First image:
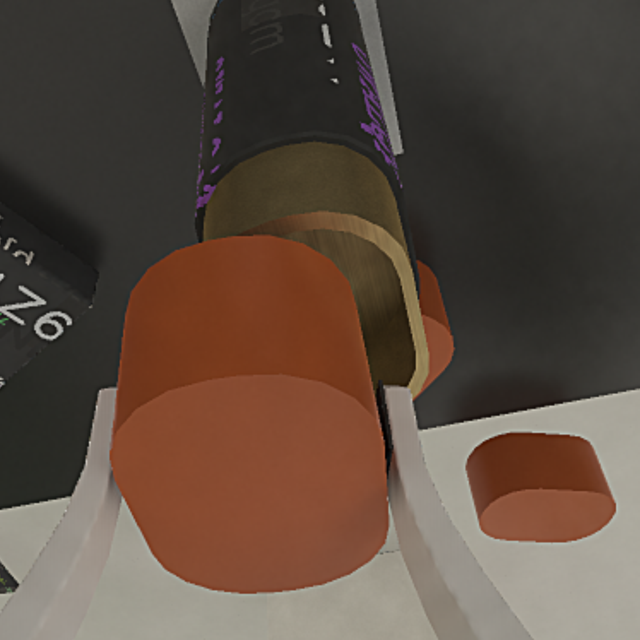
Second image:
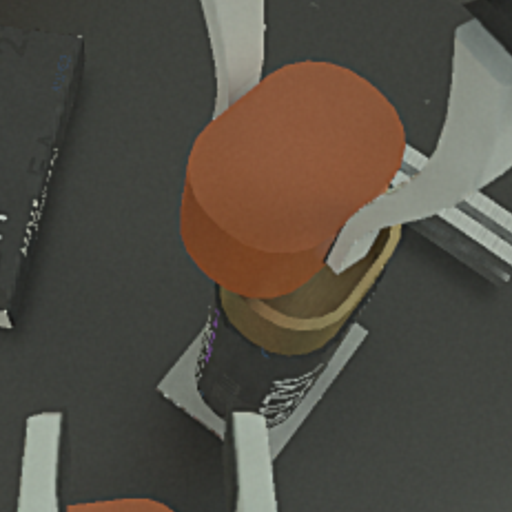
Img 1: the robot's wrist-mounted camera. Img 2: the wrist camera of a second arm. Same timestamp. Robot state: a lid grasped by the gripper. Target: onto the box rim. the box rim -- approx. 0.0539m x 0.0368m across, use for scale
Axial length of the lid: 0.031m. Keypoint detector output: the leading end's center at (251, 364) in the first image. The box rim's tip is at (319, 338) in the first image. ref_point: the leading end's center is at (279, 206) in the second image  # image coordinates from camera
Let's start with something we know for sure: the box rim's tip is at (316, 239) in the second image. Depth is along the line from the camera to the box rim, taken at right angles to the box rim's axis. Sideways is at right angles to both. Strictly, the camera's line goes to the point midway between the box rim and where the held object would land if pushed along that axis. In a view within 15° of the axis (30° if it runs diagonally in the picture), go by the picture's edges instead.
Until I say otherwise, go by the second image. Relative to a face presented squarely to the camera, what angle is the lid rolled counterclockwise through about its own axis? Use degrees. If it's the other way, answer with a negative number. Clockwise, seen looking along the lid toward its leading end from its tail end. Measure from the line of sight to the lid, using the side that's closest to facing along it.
-24.1
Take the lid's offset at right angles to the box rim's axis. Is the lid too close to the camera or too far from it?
Too far
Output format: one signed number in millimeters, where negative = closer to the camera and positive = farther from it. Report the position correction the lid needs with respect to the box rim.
-4.0
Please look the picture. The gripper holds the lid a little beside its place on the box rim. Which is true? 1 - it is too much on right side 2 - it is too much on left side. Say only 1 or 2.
2
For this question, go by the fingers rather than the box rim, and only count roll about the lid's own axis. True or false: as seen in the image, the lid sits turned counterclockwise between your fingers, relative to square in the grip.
True
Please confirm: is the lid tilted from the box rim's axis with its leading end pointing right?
no
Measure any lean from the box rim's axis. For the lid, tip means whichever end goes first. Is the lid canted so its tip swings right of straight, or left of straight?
Left
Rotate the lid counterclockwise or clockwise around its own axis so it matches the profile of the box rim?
counterclockwise
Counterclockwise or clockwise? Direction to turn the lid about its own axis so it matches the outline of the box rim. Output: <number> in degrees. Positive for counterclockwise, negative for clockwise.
7.9
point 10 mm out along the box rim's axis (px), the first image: (323, 377)
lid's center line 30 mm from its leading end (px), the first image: (258, 500)
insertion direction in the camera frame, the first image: [0.00, -0.74, 0.67]
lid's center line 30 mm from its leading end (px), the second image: (299, 152)
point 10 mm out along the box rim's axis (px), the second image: (322, 224)
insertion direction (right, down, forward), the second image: [0.00, 0.23, 0.97]
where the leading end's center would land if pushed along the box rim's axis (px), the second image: (277, 211)
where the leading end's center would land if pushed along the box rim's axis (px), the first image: (251, 352)
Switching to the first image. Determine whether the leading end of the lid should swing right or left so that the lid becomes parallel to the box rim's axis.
right
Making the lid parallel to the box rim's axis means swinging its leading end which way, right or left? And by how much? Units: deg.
right, 1.8 degrees
